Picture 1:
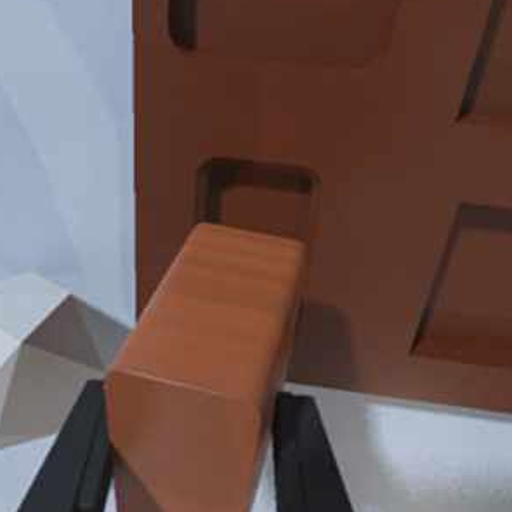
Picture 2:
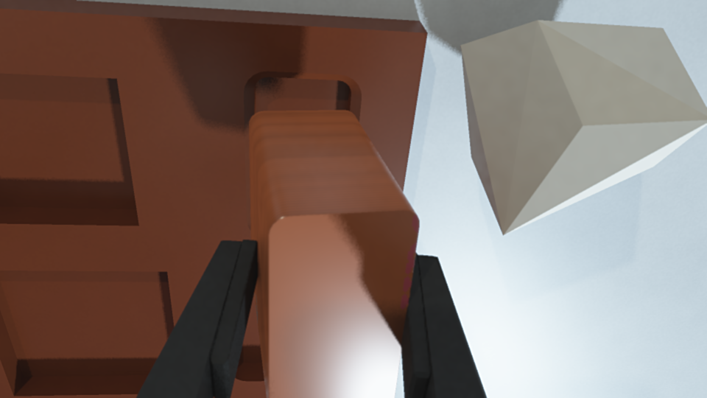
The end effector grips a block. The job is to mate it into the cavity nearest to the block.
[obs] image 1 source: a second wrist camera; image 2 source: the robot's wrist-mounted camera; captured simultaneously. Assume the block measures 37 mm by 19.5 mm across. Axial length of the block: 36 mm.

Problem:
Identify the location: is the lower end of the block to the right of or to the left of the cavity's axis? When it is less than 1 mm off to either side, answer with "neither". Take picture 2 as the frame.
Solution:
neither
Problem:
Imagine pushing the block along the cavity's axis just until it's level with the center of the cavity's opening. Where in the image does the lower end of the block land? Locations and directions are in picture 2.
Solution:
[300, 155]
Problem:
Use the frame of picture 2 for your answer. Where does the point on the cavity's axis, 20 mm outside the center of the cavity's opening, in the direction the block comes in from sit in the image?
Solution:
[301, 215]
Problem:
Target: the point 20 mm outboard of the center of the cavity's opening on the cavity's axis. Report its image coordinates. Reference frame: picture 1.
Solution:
[240, 317]
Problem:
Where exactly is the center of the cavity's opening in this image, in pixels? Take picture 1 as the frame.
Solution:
[250, 261]
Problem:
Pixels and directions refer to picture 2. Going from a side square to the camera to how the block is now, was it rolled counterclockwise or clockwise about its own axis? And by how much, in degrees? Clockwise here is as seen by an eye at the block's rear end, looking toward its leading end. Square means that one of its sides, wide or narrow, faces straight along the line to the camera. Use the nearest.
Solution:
clockwise, 15.9°
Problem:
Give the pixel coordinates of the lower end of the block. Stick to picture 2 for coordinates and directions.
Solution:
[301, 201]
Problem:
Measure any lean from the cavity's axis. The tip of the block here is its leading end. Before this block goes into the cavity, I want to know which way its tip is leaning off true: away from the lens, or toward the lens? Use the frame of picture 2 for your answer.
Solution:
Away from the lens
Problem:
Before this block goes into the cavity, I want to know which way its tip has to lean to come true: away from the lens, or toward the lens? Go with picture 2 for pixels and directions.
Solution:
Toward the lens
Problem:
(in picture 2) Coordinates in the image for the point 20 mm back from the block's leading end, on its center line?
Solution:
[319, 261]
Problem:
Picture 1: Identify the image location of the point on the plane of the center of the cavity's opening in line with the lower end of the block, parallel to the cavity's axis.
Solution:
[249, 270]
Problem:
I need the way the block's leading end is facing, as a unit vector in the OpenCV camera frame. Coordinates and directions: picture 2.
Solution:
[-0.22, -0.48, 0.85]
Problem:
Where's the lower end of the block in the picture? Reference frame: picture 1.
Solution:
[241, 321]
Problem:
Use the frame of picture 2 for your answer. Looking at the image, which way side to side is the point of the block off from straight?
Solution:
Left
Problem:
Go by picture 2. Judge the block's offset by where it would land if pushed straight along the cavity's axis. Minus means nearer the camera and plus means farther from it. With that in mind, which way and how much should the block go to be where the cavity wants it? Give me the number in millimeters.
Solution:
+2 mm
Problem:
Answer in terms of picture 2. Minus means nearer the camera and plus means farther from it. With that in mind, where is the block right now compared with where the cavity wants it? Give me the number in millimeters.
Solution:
-2 mm
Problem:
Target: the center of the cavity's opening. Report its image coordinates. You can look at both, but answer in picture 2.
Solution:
[300, 163]
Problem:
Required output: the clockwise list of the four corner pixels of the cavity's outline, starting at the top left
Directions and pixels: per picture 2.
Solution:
[253, 80], [353, 84], [340, 232], [255, 231]
